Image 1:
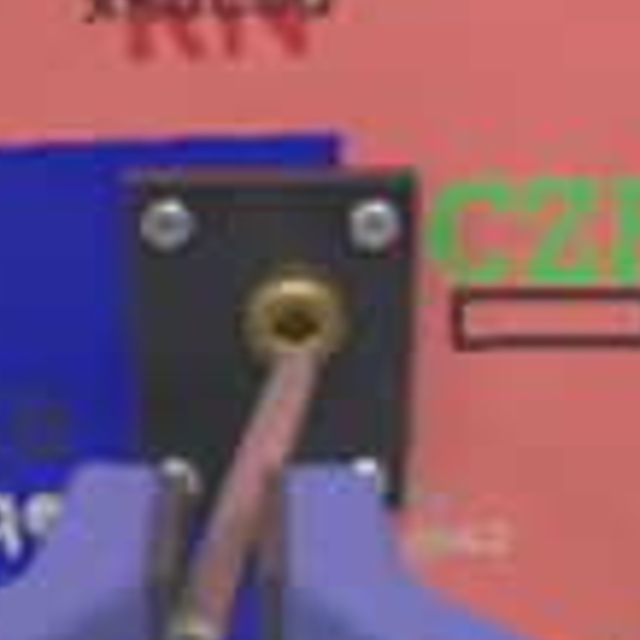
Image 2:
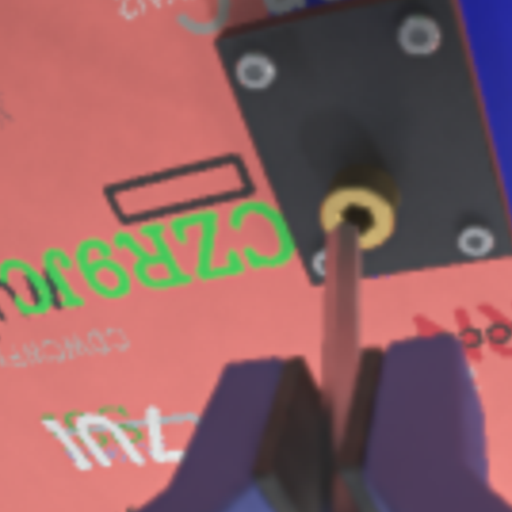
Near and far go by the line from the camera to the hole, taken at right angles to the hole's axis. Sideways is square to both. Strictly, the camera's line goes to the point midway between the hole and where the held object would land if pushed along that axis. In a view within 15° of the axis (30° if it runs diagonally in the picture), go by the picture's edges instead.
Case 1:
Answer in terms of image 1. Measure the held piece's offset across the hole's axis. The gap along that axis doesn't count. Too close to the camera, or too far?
Too far.
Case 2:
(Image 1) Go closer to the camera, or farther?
Closer.
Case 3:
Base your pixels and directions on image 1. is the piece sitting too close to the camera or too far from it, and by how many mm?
too far from the camera, 2.0 mm
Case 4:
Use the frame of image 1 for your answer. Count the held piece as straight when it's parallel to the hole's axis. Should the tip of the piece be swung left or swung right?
It should be swung left.
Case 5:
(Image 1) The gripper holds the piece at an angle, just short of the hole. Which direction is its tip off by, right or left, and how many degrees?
Right, 10 degrees
